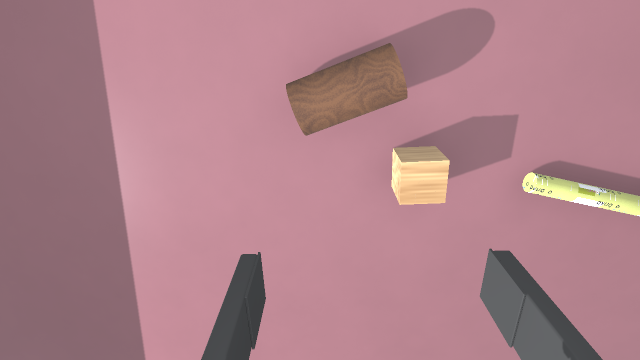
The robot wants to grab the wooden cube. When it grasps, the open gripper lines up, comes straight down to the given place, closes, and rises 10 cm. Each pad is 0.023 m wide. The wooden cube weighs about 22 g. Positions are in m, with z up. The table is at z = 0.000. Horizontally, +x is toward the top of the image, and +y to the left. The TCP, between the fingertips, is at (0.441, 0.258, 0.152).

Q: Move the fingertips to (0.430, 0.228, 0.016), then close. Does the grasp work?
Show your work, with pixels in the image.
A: Open fingertips: (332, 172) and (443, 170)
Their height above the table: 0.016 m
Way in: clear.
The fingers overlap it by 0.017 m from their tips.
Width at the pads: 0.032 m
Once gripped, the pads press on it head-on.
Weight: about 22 g
Center of mass: (418, 174), 0.003 m horizontally from the middle of where it's gripped
The pads can hold that.
Answer: Yes.

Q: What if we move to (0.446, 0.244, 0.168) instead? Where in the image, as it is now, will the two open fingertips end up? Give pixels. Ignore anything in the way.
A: (295, 295) and (548, 292)

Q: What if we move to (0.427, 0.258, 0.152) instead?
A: (265, 304) and (477, 302)

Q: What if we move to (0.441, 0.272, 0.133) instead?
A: (238, 247) and (432, 244)

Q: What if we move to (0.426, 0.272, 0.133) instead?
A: (242, 276) and (429, 274)
